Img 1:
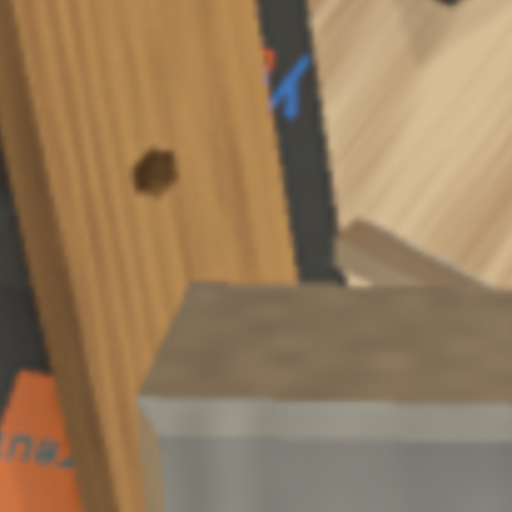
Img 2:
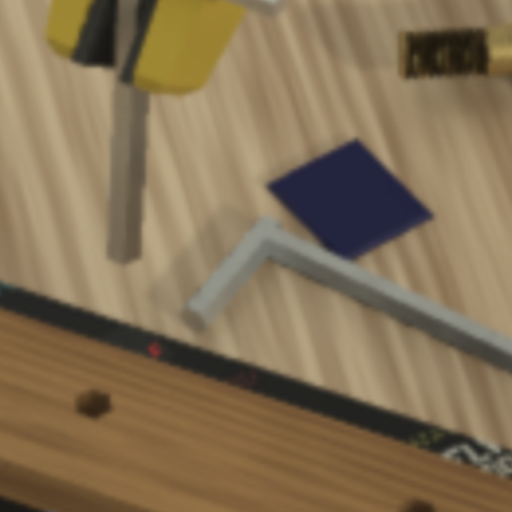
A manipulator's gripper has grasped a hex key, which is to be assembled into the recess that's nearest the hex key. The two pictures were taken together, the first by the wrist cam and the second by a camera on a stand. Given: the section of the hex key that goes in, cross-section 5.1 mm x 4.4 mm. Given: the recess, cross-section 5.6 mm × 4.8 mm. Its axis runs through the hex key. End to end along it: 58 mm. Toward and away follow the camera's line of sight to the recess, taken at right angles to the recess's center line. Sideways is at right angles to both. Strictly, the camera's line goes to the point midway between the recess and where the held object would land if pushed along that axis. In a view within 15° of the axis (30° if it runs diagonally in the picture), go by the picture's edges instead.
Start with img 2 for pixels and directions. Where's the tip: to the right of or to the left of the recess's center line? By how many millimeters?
right, 3.5 mm
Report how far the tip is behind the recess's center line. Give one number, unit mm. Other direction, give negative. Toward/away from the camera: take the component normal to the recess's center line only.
-1.5
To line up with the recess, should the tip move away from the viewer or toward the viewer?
away
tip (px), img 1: x=354, y=244
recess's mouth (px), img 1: x=154, y=173
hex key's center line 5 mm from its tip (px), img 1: x=389, y=262
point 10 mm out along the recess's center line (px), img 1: x=213, y=204
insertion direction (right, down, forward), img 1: [-0.71, -0.32, 0.63]
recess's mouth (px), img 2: x=93, y=404
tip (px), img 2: x=123, y=252
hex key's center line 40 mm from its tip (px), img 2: x=134, y=32
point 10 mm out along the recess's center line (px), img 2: x=94, y=356
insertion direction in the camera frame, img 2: [0.06, 0.60, 0.80]
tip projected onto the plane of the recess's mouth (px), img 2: x=118, y=413
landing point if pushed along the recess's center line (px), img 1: x=148, y=137
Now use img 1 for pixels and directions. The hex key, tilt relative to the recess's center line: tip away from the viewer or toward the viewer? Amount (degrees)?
away, 1 degree
